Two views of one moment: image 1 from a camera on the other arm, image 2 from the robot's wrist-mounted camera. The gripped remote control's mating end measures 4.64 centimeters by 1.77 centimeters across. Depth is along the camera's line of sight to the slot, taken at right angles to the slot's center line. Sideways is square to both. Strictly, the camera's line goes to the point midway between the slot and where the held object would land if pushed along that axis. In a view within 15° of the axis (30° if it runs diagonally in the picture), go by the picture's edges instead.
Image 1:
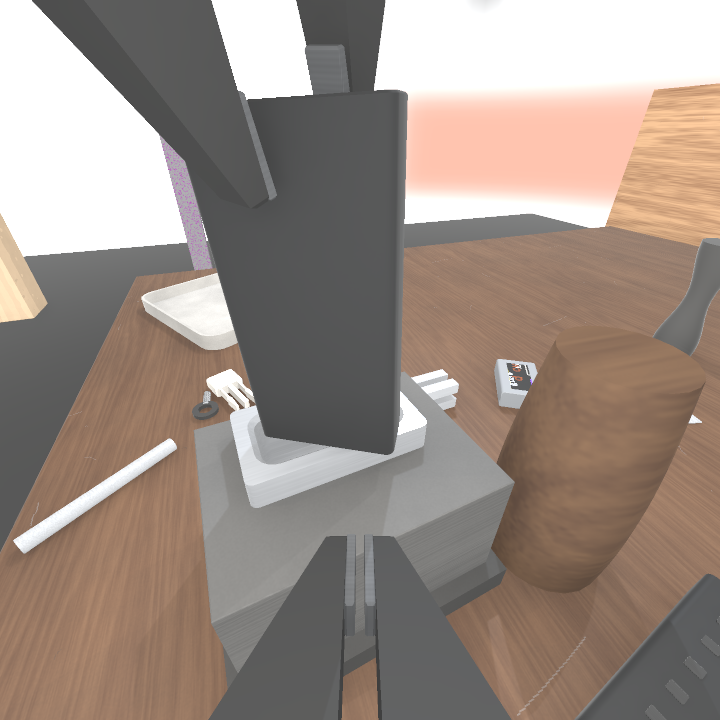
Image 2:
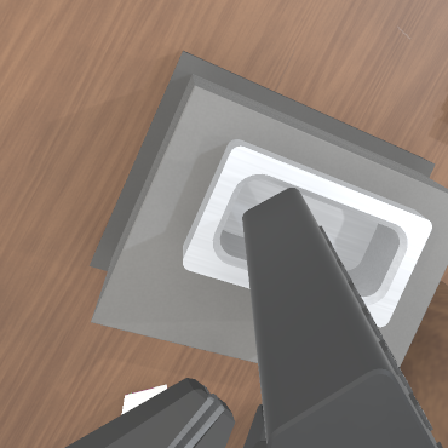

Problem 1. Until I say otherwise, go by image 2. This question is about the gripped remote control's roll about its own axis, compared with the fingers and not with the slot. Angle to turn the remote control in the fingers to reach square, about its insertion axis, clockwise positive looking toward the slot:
+26°
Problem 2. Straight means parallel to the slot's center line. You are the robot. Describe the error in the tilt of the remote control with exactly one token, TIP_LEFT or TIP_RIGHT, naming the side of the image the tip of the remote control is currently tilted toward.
TIP_RIGHT
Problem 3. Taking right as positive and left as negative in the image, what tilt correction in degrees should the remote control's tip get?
-3°
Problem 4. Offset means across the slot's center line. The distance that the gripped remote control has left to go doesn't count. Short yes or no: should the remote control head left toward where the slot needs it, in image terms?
No
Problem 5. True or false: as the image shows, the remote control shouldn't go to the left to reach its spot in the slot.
True
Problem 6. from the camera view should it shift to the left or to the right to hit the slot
to the right
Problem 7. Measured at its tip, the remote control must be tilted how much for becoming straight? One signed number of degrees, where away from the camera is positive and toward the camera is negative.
-2°
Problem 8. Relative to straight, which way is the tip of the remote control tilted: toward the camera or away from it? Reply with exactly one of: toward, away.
away
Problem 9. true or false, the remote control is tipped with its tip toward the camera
false
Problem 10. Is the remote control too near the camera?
No
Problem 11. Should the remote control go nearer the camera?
Yes
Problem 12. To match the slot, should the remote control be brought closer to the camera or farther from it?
Closer
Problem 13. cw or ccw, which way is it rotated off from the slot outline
cw
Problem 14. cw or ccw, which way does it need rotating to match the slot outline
ccw
